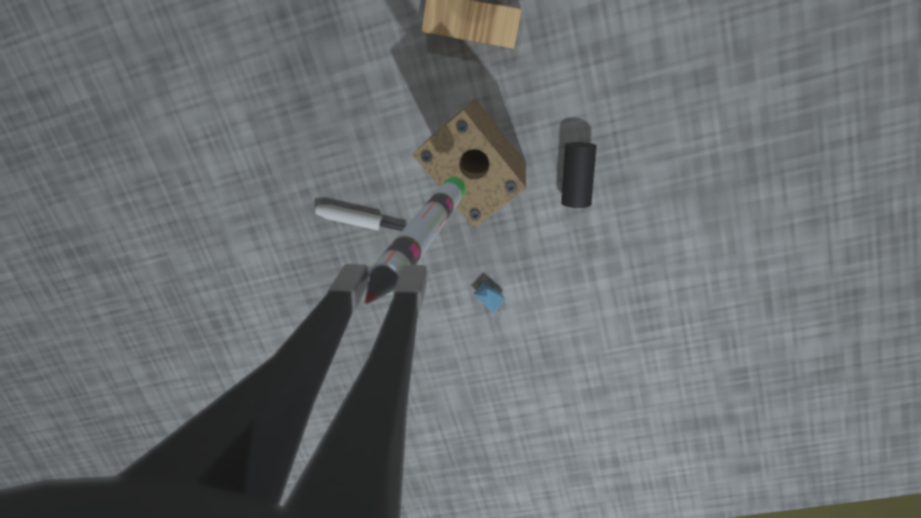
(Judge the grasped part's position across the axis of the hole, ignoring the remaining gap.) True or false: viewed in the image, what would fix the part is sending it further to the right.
True
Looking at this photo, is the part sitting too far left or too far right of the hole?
It's sitting too far left.
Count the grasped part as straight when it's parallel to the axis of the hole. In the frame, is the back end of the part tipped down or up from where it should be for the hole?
down
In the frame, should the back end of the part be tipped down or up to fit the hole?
up
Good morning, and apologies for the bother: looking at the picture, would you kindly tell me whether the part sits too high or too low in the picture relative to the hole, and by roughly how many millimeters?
Too low, by 6.4 mm
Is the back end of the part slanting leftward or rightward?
It slants leftward.
